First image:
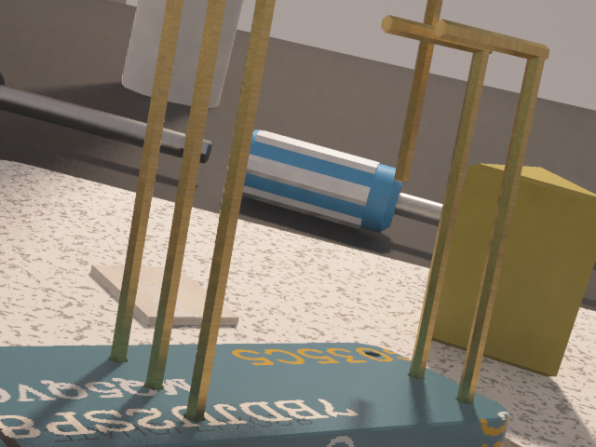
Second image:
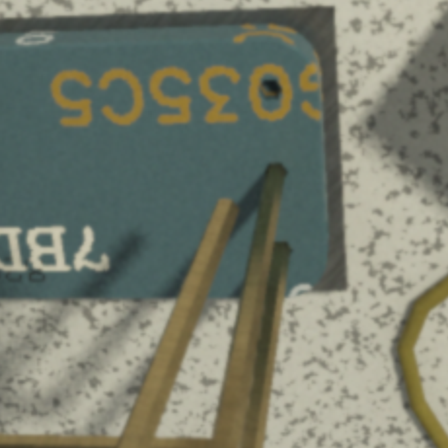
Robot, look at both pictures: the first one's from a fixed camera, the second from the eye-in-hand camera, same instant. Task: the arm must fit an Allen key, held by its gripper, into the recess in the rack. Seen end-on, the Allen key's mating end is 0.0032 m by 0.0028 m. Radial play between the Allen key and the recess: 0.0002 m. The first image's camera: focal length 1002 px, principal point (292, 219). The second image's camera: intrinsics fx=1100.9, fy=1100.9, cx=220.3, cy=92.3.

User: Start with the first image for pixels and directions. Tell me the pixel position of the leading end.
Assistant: (401, 180)
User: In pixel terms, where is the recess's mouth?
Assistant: (372, 354)
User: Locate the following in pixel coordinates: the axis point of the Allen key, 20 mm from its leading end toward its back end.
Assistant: (419, 85)
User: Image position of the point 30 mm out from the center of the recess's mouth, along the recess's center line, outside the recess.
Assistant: (399, 217)
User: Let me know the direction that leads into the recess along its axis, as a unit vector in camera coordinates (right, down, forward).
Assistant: [-0.18, 0.98, 0.13]
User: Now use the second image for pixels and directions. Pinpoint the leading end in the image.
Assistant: (226, 207)
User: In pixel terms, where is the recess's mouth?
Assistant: (270, 90)
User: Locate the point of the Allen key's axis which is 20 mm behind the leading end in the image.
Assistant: (186, 311)
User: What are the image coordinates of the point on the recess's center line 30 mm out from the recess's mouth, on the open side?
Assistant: (250, 174)
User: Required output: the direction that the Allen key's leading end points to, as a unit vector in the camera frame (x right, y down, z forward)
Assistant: [0.22, -0.46, 0.86]
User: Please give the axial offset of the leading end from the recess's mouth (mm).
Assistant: 38
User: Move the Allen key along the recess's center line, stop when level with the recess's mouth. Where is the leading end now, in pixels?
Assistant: (256, 95)
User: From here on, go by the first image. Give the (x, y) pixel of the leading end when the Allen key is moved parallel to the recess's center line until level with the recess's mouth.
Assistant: (367, 355)
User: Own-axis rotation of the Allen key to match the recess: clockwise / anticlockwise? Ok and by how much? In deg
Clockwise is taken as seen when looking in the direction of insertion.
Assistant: 2.1° anticlockwise
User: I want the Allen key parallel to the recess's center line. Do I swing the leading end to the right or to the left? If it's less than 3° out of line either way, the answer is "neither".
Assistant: neither
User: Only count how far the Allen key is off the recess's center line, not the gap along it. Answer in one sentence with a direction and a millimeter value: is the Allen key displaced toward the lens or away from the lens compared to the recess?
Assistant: It is displaced 2 mm toward the lens.
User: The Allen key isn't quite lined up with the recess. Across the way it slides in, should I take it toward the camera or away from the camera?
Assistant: away
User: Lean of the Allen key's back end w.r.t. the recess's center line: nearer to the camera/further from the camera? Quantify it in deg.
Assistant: 8.7° nearer
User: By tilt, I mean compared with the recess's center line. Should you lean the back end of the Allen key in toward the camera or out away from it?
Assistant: away
